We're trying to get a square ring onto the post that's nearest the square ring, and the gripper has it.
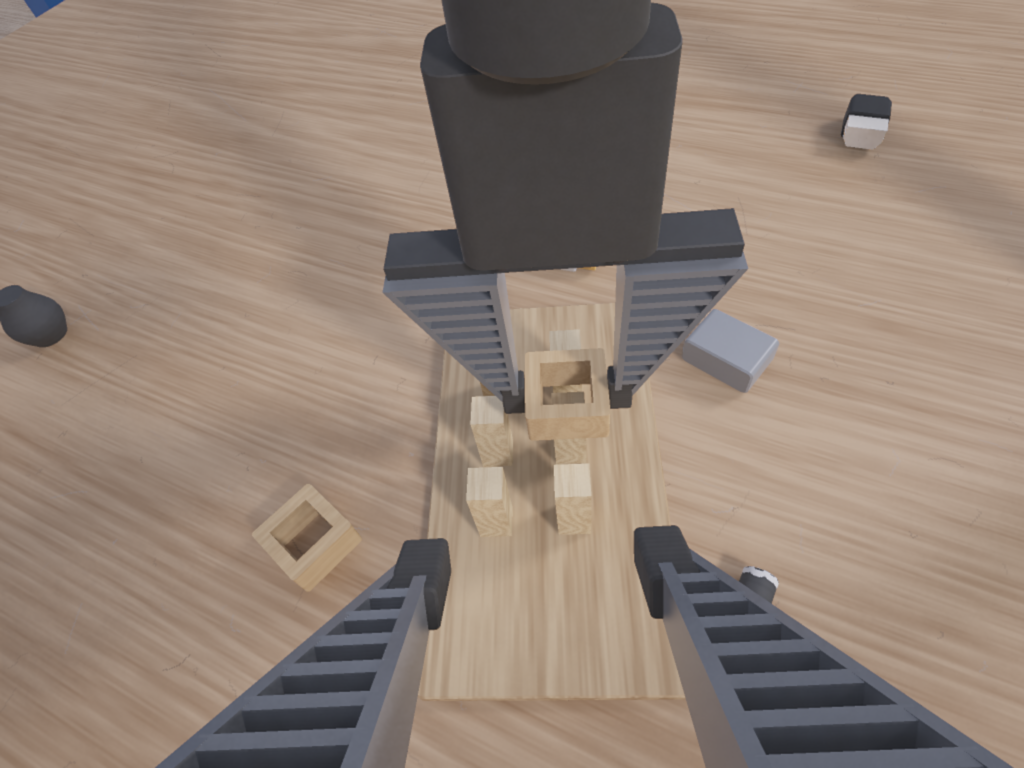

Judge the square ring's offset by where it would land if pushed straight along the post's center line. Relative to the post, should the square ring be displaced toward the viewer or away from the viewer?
Away from the viewer

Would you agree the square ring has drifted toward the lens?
Yes
